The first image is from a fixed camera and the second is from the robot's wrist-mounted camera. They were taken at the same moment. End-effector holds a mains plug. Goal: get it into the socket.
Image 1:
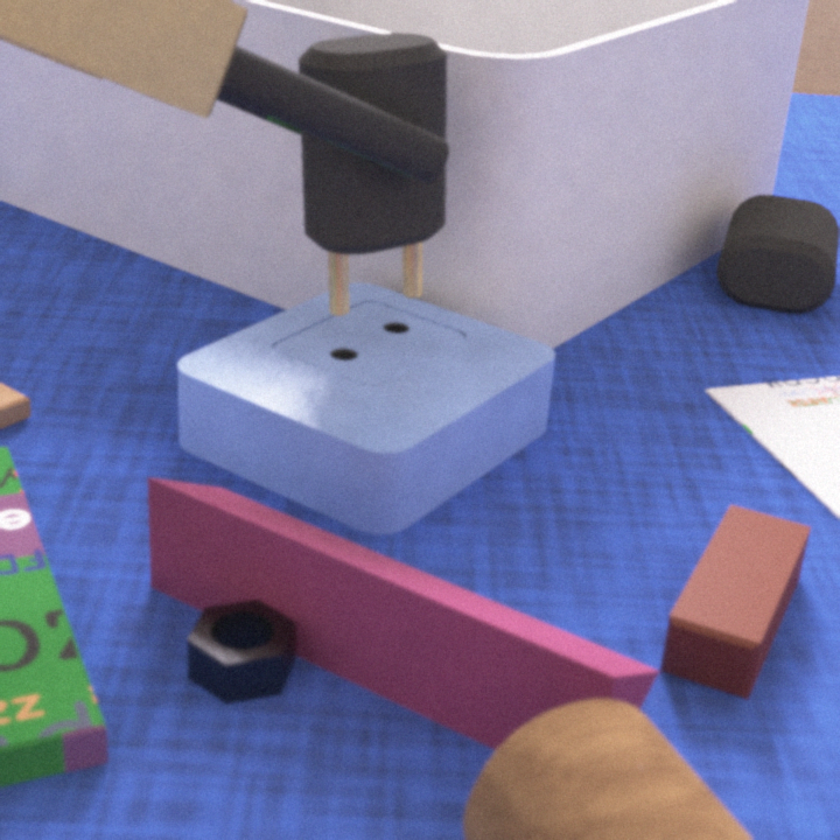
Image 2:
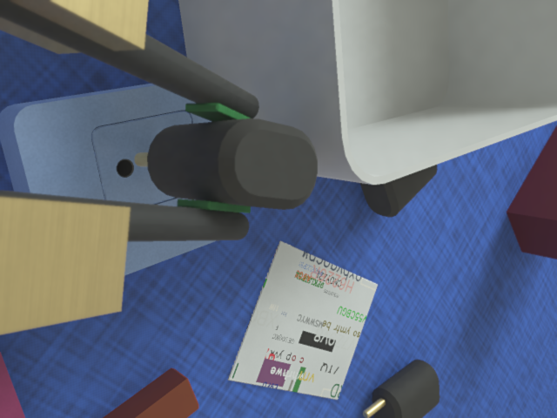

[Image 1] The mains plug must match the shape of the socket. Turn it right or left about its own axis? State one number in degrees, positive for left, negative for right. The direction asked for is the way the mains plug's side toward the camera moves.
-20
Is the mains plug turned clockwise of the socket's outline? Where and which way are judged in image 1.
Yes.
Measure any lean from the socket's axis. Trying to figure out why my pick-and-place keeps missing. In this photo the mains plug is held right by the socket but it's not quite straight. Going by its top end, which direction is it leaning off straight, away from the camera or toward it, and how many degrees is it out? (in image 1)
Away from the camera, 3°
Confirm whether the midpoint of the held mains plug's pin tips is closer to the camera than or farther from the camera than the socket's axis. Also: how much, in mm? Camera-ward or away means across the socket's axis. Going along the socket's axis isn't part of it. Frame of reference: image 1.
farther, 1 mm
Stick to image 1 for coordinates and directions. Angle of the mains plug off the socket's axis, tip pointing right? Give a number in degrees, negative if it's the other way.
4
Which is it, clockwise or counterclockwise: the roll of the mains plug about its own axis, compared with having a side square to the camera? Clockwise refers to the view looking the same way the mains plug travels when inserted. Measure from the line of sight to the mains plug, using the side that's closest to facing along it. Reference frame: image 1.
counterclockwise
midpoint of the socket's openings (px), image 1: (370, 340)
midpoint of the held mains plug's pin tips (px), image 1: (376, 304)
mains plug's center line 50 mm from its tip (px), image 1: (373, 75)
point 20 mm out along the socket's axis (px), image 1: (375, 256)
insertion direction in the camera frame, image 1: [-0.06, 0.88, 0.47]
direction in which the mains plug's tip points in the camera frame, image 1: [0.00, 0.91, 0.42]
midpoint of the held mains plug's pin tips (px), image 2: (167, 163)
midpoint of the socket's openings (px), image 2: (151, 161)
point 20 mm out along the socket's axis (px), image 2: (182, 167)
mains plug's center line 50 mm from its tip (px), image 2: (261, 165)
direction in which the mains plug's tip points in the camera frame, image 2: [-0.64, -0.07, 0.77]
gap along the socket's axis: 8 mm
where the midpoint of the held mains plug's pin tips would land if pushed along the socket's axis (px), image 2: (154, 161)
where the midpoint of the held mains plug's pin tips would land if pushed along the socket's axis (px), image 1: (374, 339)
